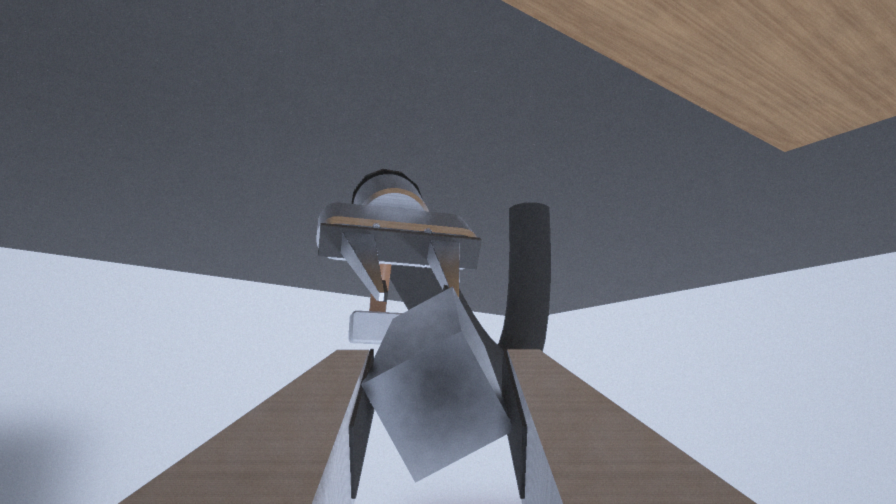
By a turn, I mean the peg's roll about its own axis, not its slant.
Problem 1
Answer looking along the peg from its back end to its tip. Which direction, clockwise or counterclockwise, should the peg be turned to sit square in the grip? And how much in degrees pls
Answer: clockwise, 28°

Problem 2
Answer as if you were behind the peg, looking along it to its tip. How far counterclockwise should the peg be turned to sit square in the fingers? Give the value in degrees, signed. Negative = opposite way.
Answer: -28

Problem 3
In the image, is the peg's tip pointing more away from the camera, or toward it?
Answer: away
